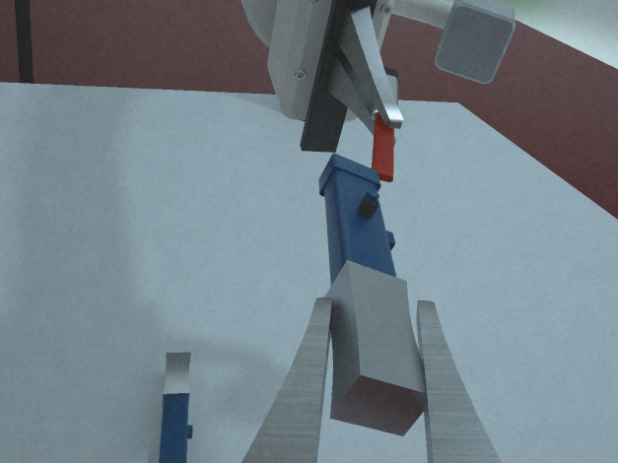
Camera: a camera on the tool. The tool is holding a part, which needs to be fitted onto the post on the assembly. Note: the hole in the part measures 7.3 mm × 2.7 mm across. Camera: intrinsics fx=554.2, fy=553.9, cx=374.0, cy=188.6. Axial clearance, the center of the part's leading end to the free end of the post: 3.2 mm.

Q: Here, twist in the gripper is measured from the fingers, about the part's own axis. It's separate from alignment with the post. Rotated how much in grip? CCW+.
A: -26°
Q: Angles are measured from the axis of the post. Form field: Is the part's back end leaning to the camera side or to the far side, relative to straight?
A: The back end leans 6° to the camera side.
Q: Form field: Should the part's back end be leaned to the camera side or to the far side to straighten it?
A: The back end should be leaned 6° to the far side.
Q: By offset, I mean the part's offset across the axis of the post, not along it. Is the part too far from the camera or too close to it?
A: Too close to the camera, by 2 mm.
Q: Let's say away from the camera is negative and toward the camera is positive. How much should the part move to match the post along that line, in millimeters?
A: -2 mm
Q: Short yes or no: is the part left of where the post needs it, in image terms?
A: Yes
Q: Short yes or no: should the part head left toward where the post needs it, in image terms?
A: No
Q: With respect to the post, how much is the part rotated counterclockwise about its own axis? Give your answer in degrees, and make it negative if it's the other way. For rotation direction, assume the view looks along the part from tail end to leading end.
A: -14
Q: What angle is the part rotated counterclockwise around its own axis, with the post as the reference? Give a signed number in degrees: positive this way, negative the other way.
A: -14
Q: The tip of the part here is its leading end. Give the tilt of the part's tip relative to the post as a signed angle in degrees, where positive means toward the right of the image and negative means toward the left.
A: -8°
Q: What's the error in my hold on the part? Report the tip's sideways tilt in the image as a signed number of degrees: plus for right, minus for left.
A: -8°
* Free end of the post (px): (382, 177)
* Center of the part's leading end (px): (348, 175)
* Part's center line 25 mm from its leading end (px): (355, 223)
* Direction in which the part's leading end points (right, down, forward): [-0.11, -0.50, 0.86]
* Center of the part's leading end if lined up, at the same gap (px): (381, 183)
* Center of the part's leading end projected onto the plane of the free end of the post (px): (349, 169)
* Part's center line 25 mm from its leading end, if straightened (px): (340, 231)
